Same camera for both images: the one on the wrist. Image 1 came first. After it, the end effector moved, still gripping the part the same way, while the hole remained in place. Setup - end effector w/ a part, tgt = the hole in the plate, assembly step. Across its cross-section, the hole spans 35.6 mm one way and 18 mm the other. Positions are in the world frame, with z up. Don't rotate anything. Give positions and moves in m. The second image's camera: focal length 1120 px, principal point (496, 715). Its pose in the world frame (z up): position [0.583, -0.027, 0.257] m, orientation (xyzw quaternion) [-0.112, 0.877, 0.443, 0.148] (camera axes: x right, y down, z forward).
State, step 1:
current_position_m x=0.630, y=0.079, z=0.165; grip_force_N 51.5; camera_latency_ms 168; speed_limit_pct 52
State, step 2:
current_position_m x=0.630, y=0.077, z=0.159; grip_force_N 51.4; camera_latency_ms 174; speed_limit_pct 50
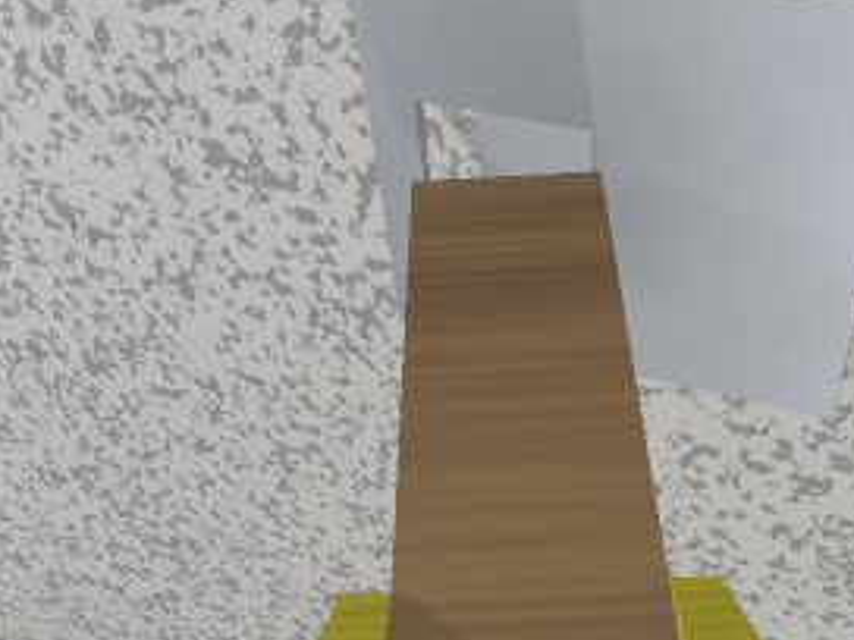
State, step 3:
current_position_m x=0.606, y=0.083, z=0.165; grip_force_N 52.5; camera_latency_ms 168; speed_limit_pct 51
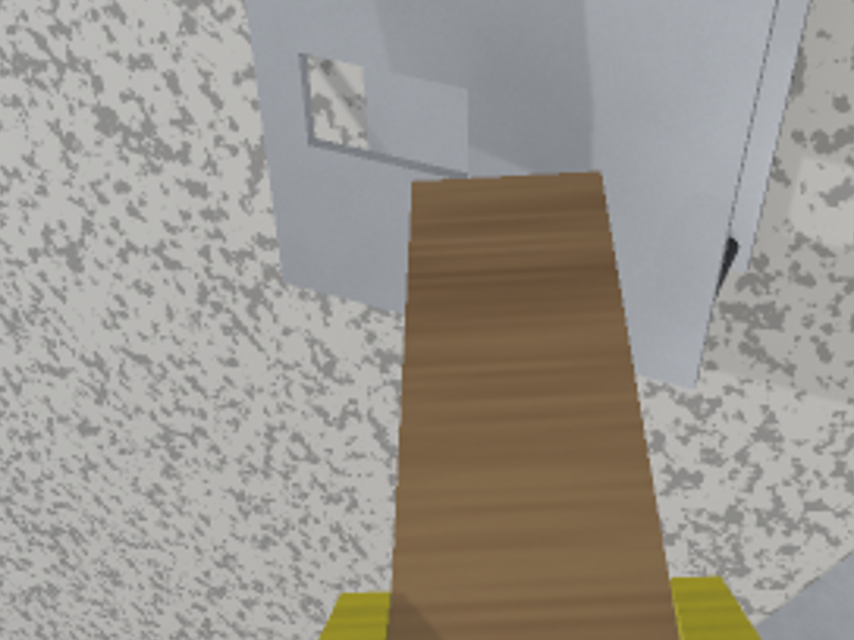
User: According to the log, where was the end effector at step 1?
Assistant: x=0.630, y=0.079, z=0.165
